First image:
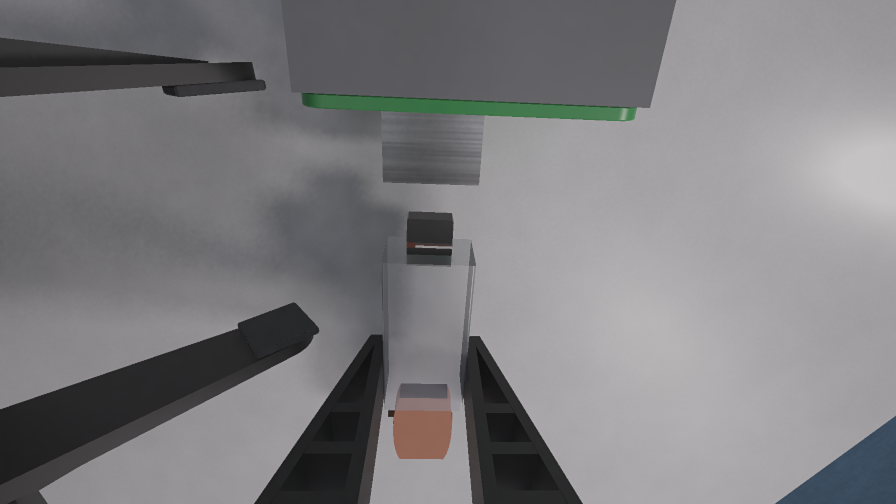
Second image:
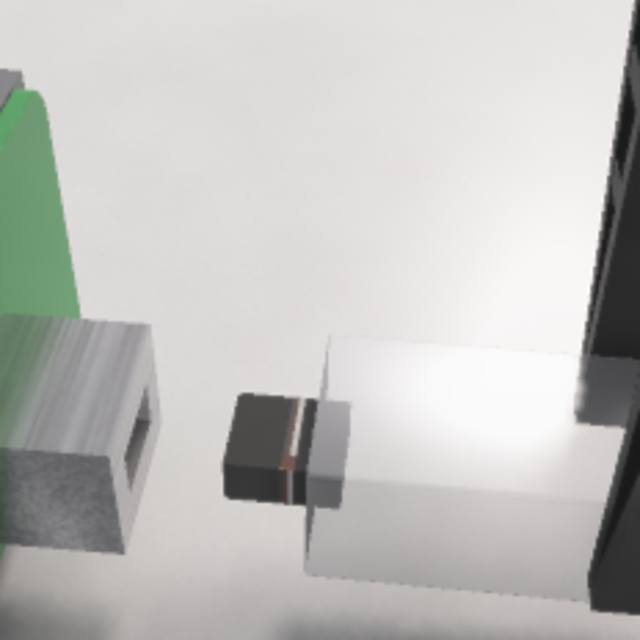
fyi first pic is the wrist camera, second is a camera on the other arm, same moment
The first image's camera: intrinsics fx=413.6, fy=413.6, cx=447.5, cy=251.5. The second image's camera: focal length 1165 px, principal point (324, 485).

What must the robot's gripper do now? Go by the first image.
It's lined up and straight, so push it straight in.

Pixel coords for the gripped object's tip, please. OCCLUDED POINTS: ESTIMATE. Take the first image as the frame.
(430, 215)

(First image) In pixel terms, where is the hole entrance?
(431, 174)

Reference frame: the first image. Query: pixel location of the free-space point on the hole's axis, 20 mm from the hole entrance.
(429, 254)

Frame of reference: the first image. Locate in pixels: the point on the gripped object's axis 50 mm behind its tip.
(424, 378)

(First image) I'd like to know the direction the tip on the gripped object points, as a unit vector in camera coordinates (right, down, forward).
[0.05, -0.90, -0.44]

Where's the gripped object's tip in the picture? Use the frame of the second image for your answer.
(231, 444)

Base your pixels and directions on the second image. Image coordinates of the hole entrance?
(138, 437)

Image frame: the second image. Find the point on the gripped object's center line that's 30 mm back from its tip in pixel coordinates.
(520, 470)

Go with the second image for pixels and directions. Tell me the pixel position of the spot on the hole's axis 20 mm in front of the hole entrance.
(328, 453)

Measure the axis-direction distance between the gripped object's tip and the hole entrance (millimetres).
10 mm

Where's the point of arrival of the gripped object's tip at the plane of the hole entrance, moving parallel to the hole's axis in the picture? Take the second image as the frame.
(138, 437)

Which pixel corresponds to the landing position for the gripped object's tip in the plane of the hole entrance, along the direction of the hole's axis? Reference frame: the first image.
(431, 174)

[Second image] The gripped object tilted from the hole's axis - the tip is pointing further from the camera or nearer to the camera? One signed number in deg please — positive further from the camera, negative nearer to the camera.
0

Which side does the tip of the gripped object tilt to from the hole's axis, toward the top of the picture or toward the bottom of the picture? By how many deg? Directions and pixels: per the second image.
Up, 1 deg
